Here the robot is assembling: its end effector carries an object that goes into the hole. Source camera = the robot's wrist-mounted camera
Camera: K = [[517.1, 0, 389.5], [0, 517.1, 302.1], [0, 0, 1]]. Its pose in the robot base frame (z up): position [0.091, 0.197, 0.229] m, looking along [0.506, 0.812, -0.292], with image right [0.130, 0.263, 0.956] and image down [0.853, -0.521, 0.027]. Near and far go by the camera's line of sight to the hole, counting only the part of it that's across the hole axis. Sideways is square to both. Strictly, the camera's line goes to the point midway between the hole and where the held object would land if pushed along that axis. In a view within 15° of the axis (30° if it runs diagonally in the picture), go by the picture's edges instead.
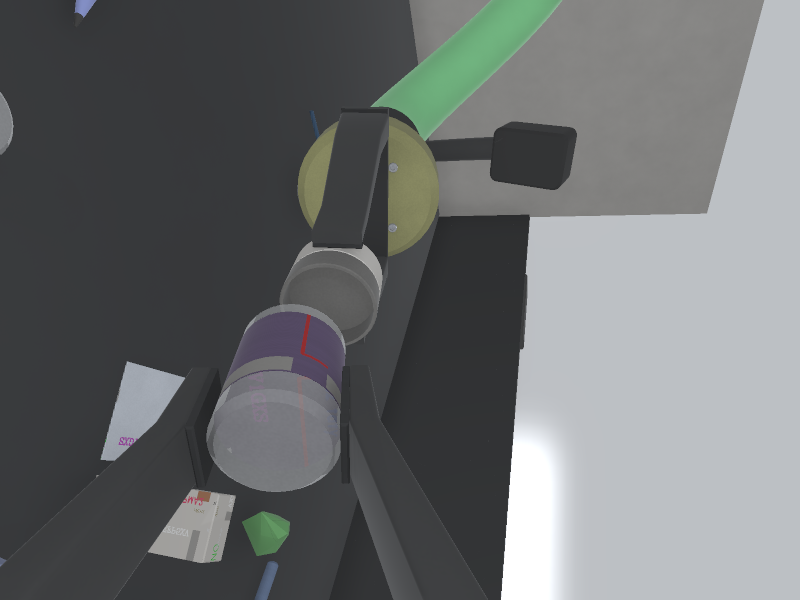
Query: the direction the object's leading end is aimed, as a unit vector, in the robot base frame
[0.05, 0.94, -0.32]
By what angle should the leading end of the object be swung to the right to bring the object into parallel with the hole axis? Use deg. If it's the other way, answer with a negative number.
5
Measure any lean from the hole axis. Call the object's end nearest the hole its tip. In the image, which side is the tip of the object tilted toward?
Left
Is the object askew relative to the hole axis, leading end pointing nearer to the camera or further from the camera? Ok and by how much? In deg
further, 6°
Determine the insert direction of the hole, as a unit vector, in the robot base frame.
[0.00, 0.98, -0.20]
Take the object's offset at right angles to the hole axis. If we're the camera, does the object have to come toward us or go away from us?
away from us
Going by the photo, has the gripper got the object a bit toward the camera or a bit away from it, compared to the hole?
A bit toward the camera, 1.2 mm.
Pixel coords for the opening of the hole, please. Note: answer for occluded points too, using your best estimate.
(328, 307)
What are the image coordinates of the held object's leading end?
(294, 346)
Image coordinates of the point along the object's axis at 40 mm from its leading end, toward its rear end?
(276, 435)
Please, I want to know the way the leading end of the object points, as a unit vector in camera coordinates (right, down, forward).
[-0.05, -0.45, 0.89]
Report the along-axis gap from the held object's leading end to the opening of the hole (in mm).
27.9 mm
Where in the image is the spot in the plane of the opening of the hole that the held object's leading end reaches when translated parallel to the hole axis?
(312, 299)
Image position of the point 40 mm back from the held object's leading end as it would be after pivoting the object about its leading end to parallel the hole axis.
(257, 444)
